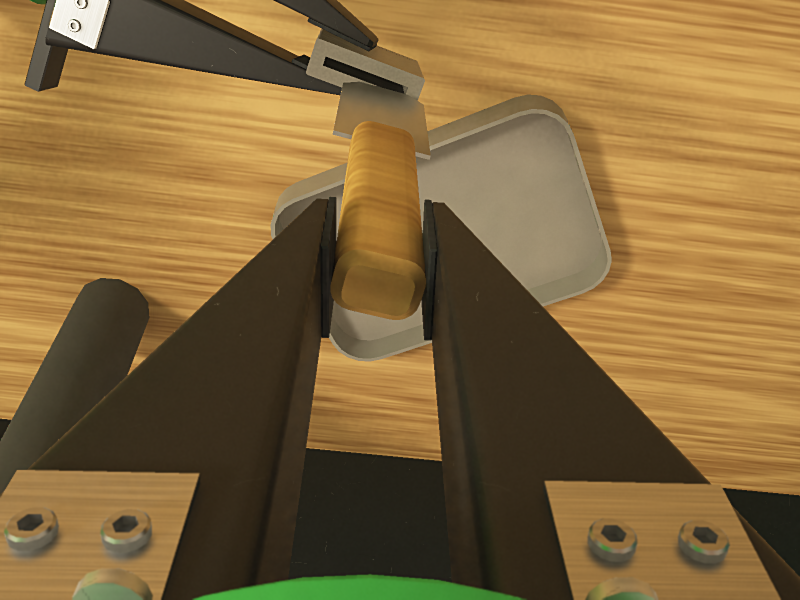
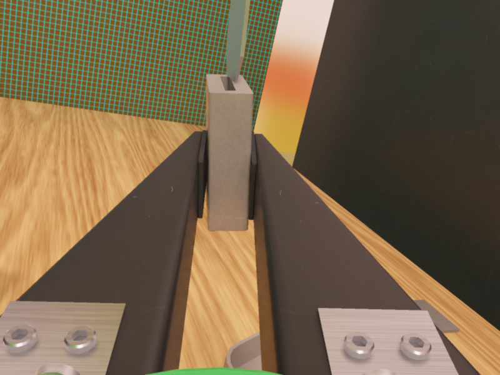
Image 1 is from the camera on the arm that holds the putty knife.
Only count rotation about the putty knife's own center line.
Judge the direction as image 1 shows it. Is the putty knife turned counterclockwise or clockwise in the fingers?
clockwise
